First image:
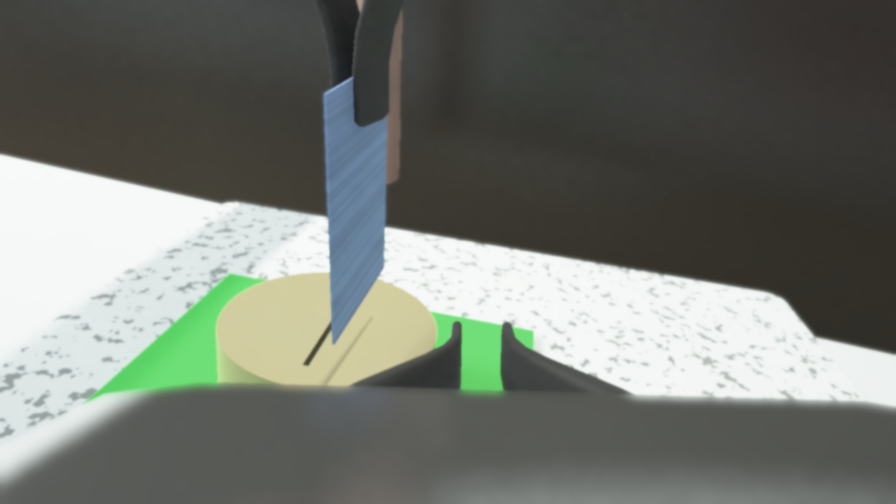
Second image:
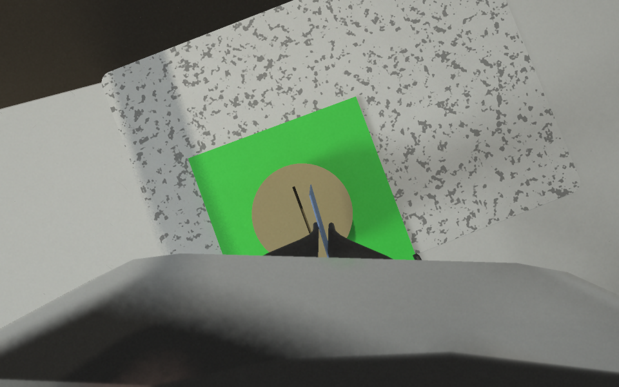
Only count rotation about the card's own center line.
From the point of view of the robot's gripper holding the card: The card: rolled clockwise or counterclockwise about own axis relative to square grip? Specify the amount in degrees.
Counterclockwise, 17.5 deg
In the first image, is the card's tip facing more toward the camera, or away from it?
Away
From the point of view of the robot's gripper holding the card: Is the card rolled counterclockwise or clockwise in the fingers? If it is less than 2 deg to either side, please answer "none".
Counterclockwise
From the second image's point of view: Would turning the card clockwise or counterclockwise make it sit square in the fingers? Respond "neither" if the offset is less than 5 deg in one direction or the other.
Clockwise
